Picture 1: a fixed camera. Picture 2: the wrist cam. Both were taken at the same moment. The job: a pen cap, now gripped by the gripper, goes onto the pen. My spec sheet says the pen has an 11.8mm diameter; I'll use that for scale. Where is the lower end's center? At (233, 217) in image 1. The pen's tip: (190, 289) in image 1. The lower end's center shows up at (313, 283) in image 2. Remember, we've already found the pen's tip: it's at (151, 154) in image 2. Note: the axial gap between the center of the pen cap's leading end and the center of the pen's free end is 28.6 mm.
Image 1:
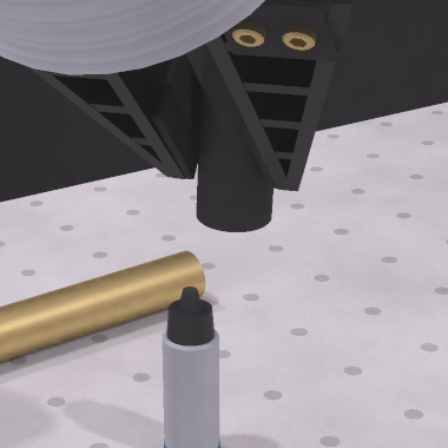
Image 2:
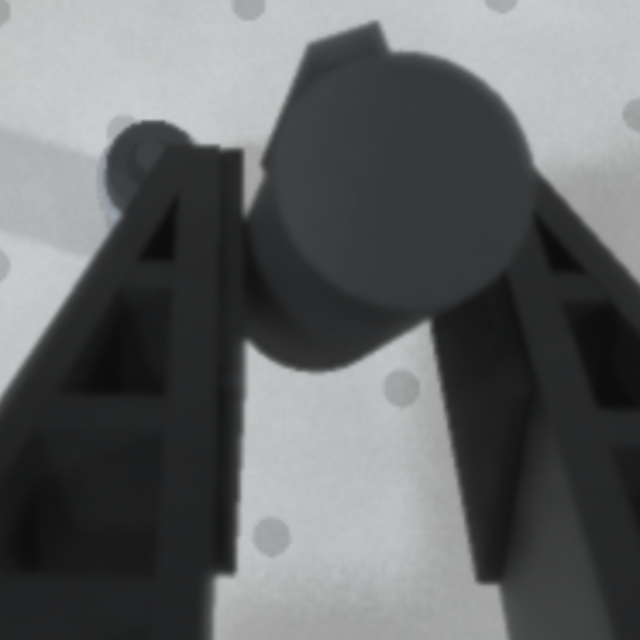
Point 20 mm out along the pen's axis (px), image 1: (189, 213)
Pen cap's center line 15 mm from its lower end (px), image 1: (236, 152)
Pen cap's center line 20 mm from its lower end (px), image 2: (343, 248)
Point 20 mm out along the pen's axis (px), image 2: (145, 110)
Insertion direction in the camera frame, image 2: [-0.02, 0.29, 0.96]
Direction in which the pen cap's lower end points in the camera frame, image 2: [-0.06, 0.28, 0.96]
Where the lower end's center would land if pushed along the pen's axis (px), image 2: (294, 320)
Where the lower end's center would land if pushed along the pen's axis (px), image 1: (233, 333)
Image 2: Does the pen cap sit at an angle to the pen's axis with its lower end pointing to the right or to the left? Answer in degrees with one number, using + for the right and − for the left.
-2.5
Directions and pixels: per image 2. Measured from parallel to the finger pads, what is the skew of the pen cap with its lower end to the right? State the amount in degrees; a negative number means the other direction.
-2.5
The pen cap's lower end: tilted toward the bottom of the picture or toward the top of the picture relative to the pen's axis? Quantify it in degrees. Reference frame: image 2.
Up, 0.4 degrees
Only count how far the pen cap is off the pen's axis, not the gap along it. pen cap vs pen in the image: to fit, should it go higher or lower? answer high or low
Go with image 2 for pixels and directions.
high
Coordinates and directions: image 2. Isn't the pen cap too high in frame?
No
